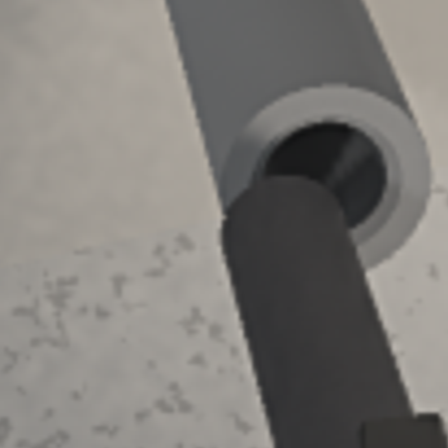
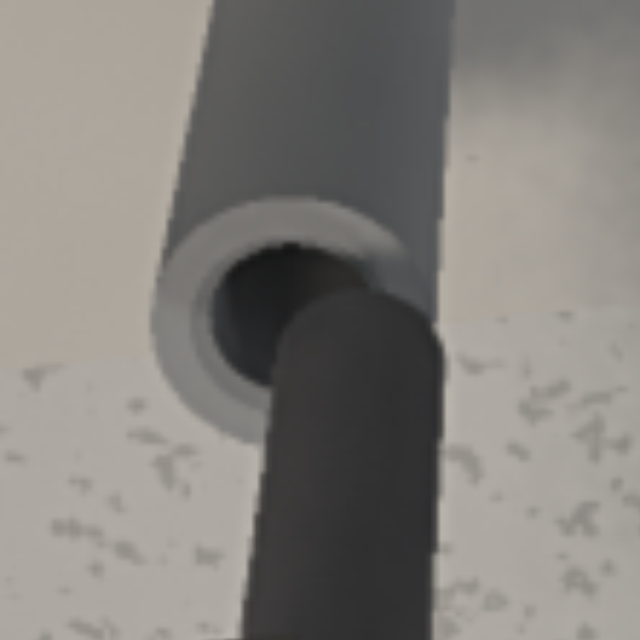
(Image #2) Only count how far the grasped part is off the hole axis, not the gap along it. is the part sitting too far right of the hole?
yes
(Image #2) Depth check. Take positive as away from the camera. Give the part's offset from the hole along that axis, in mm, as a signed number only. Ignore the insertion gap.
-1
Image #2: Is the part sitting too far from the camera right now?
No
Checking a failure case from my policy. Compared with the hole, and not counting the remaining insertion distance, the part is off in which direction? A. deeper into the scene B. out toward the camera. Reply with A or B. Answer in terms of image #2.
B
